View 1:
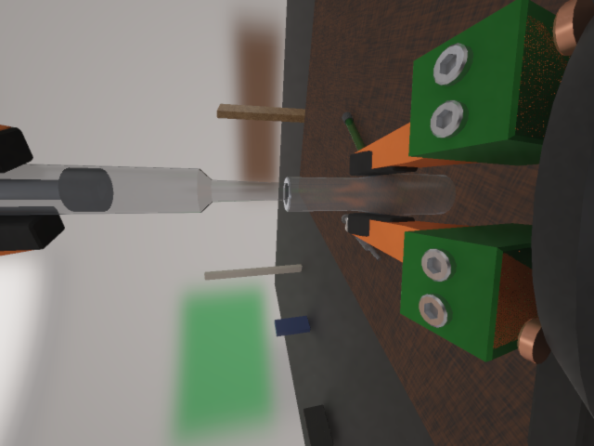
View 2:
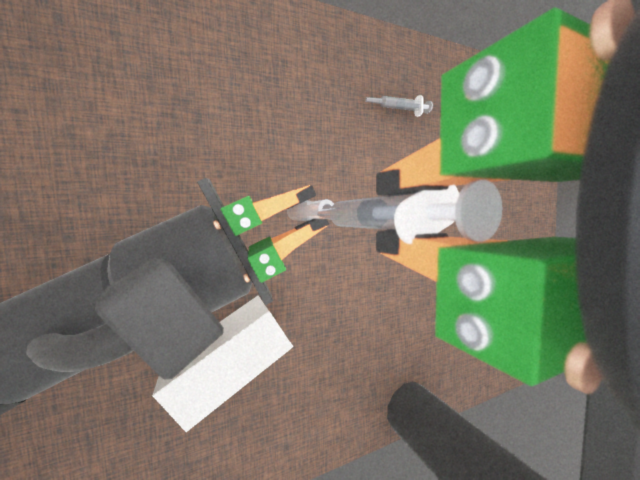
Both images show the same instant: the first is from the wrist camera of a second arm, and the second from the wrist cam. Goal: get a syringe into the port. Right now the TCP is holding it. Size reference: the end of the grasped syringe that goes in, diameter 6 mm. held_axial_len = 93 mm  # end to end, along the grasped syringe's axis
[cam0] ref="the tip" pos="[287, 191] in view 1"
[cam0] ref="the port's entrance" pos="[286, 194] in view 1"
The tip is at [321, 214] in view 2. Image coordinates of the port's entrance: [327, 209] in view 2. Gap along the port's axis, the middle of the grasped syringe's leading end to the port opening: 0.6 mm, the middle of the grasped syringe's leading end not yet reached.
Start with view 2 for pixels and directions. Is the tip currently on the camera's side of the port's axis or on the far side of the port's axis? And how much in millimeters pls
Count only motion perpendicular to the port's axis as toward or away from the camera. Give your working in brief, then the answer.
View 2: tip at [321, 214], port at [327, 209]
View 1: tip at [287, 191], port at [286, 194]
Let g be the gap along the axis, d the offset away from view 2's camera, and s the offset downward in view 2
s ≈ 2.6 mm
In view 2 it looks -3.5 mm out along the axis: 0.42 g + 0.91 d - 0.02 s = -3.5
In view 1 it looks -0.3 mm out along the axis: 0.98 g + 0.17 d - 0.07 s = -0.3
Solving: g = 0.6 mm, d = -4.1 mm
Answer: camera's side, 4.1 mm
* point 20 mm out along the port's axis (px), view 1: [218, 194]
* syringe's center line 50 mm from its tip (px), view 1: [84, 190]
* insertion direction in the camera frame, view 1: [0.97, -0.02, 0.23]
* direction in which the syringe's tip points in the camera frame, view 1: [0.97, -0.02, 0.23]
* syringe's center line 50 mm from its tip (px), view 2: [374, 213]
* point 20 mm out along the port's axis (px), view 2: [344, 208]
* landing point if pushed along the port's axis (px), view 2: [320, 214]
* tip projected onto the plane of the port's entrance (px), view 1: [289, 191]
